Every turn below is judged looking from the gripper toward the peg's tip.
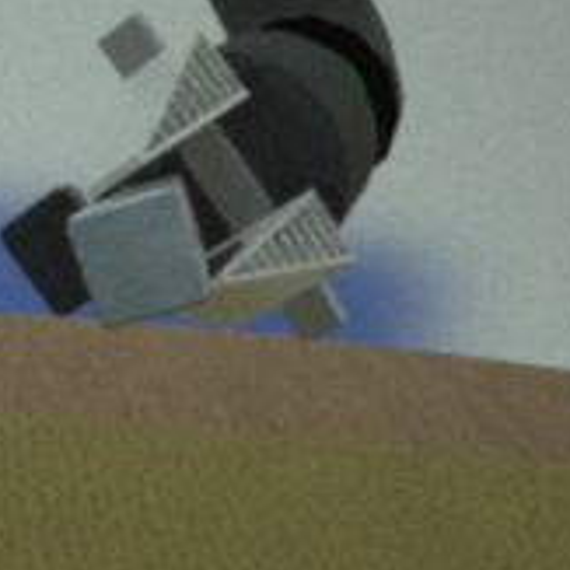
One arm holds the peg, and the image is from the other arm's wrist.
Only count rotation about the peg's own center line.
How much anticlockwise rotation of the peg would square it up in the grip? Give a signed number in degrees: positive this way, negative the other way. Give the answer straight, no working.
-17
